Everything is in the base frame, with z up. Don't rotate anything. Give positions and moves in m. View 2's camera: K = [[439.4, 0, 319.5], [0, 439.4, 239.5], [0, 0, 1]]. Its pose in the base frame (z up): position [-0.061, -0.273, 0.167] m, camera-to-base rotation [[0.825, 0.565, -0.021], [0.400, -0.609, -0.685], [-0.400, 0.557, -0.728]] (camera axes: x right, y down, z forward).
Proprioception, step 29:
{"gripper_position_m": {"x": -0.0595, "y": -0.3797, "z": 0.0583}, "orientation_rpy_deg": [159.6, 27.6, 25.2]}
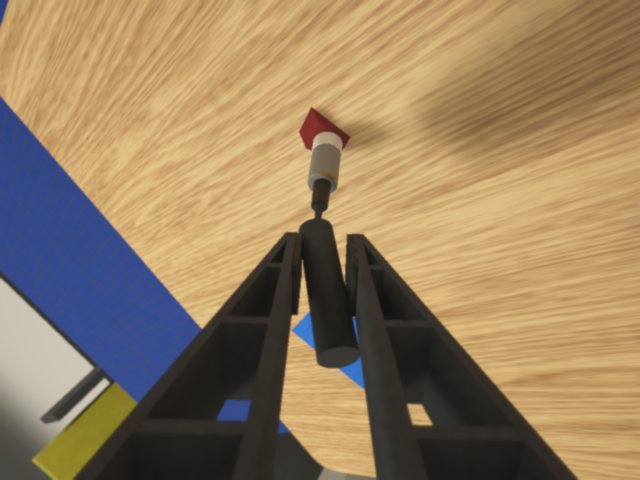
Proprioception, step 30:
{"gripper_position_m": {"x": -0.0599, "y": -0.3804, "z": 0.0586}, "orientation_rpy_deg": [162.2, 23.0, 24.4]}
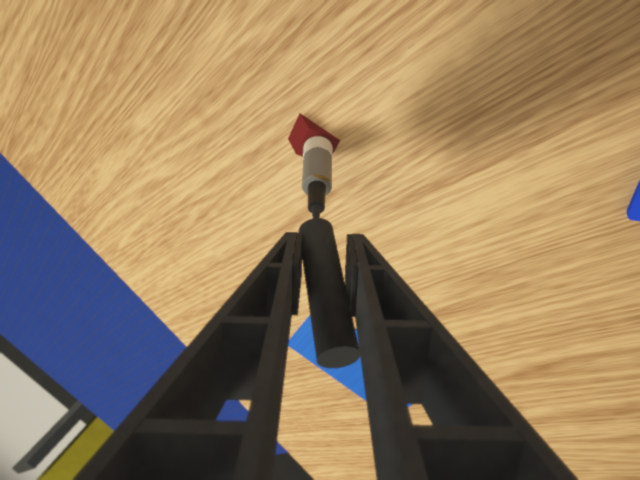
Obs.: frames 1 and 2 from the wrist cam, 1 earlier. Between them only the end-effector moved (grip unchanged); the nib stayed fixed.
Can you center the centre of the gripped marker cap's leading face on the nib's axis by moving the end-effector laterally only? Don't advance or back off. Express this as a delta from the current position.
{"x": 0.0012, "y": -0.0032, "z": -0.0006}
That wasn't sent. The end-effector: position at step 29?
{"x": -0.0595, "y": -0.3797, "z": 0.0583}
